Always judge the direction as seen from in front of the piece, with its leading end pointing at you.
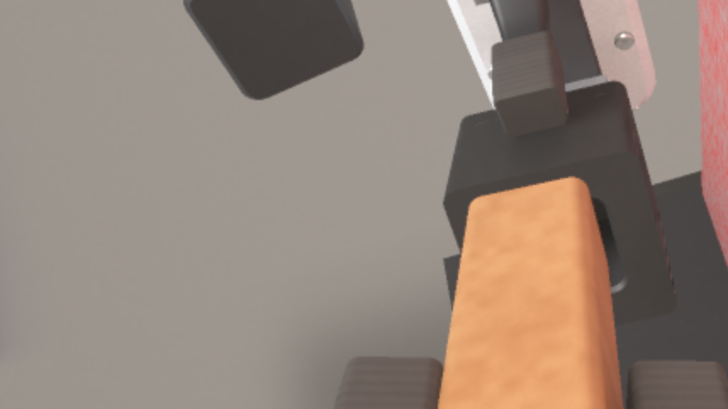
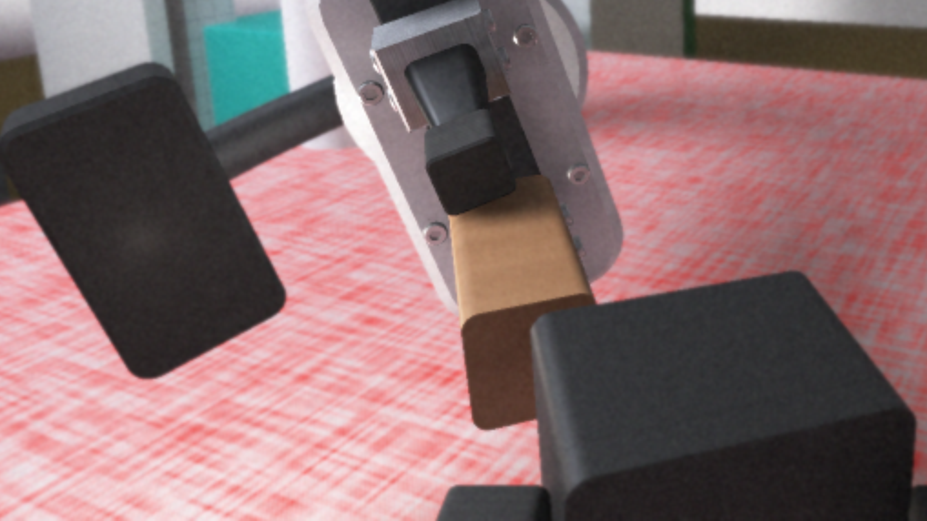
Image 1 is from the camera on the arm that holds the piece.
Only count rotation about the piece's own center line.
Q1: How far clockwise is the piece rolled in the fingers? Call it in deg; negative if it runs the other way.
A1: 15
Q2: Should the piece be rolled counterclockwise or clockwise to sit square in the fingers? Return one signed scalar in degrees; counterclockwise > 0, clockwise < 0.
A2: 15
